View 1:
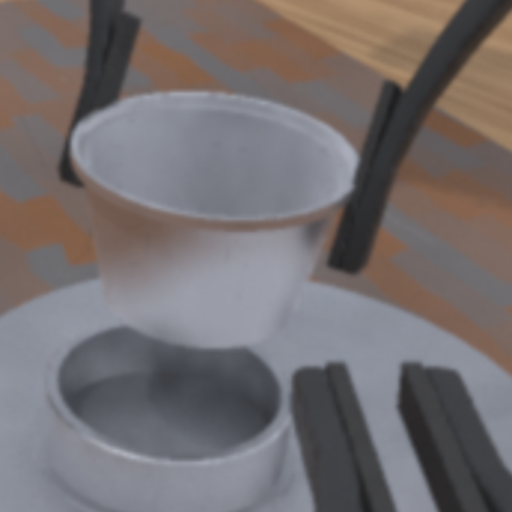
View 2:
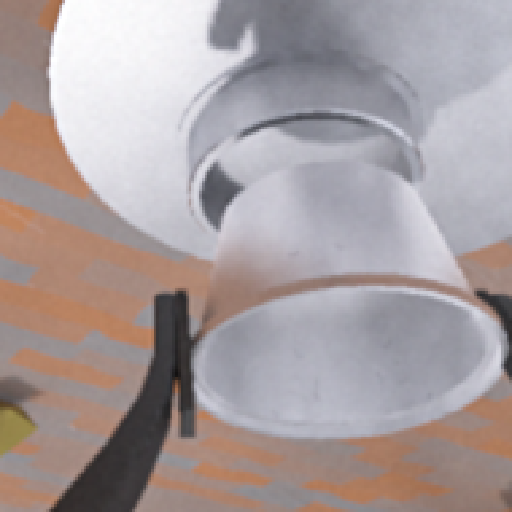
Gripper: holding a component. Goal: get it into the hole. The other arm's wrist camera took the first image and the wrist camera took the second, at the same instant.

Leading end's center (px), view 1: (198, 294)
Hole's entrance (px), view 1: (169, 384)
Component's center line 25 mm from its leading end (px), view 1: (213, 166)
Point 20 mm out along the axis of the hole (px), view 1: (179, 286)
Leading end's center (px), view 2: (320, 226)
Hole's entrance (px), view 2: (304, 193)
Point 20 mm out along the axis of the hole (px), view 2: (316, 282)
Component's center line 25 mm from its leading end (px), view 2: (339, 356)
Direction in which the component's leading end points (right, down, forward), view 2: [0.01, -0.78, 0.62]
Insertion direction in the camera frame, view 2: [0.01, -0.78, 0.62]
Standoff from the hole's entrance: 14 mm
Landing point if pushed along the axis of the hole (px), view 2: (310, 163)
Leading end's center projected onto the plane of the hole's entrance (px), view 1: (190, 362)
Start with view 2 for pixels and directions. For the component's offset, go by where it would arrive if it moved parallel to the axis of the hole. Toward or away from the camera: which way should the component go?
Away from the camera
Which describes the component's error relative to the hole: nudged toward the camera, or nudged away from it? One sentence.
It's nudged toward the camera.
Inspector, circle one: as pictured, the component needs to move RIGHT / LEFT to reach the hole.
Left
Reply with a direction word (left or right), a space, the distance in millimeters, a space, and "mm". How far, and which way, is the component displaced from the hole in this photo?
right 2 mm
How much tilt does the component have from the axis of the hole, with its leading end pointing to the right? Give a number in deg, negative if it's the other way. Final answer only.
0.0
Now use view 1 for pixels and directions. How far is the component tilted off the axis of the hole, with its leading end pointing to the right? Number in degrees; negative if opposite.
0.0
